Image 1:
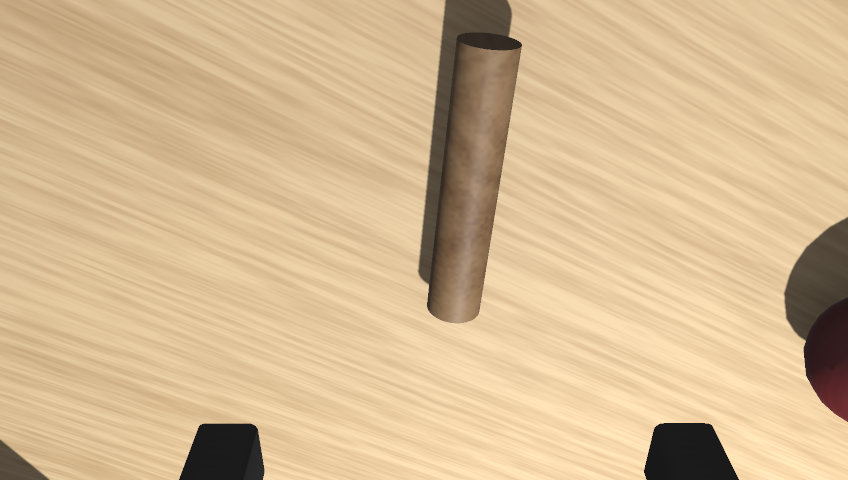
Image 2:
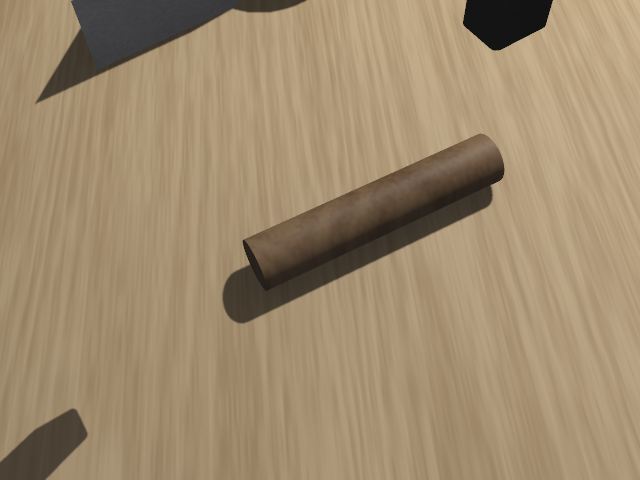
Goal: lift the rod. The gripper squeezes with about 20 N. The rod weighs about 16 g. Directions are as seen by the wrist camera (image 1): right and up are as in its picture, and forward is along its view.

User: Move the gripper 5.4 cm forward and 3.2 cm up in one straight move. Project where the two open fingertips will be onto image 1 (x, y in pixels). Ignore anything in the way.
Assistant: [312, 250] and [574, 250]

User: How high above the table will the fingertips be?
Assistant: 6.5 cm

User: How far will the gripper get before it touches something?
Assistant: All the way

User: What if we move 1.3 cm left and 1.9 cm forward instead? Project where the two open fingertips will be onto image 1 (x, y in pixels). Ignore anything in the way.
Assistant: [218, 419] and [550, 419]
